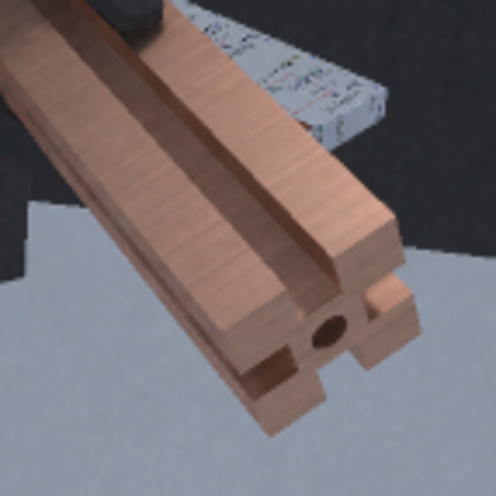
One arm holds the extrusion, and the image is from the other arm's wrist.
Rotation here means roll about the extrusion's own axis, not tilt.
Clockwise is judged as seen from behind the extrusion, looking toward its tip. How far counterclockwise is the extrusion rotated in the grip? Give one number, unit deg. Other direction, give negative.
-25.6

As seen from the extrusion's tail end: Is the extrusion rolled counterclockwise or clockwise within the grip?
clockwise

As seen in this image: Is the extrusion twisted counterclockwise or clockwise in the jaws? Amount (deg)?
25.6° counterclockwise
